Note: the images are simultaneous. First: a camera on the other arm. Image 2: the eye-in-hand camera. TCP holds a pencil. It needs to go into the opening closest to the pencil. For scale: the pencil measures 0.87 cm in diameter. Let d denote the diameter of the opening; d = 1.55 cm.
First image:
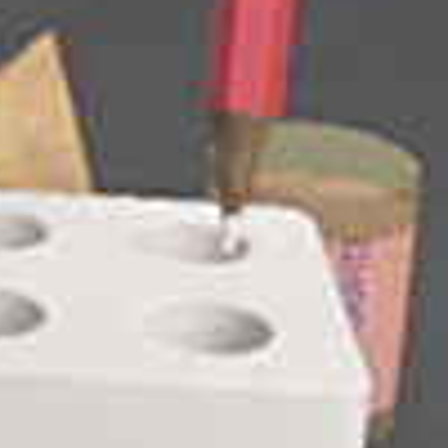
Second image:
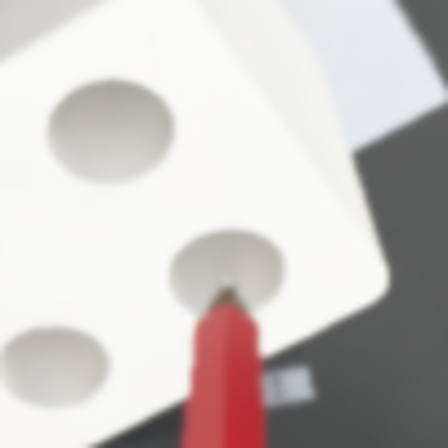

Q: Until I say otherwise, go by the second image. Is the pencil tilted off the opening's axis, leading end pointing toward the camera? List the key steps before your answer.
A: If it were straight, the pencil would be seen about 41° from end-on
It's seen about 22° from end-on
Its back end leans 41 - 22 = 19° toward the camera, so its leading end points away from the camera
Final answer: No
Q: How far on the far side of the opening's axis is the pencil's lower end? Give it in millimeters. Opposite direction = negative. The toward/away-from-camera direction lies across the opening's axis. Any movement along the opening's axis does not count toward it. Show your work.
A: The second image: leading end at [227, 282], opening at [225, 277]
The first image: leading end at [227, 252], opening at [206, 325]
Let g be the gap along the axis, d the offset away from the second image's camera, and s the offset to the right in the second image
s ≈ 0.1 mm
In the second image it looks 0.6 mm out along the axis: 0.65 g + 0.76 d = 0.6
In the first image it looks 8.8 mm out along the axis: 0.91 g - 0.39 d - 0.12 s = 8.8
Solving: g = 7.3 mm, d = -5.5 mm
Final answer: -5.5
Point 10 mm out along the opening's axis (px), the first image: [213, 246]
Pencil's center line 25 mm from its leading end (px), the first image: [249, 45]
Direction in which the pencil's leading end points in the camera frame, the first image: [-0.12, 0.99, -0.07]
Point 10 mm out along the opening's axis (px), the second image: [235, 329]
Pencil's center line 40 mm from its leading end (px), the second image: [225, 438]
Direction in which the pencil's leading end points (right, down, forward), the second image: [0.01, -0.40, 0.92]
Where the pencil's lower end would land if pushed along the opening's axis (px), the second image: [220, 244]
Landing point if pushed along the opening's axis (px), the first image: [222, 309]
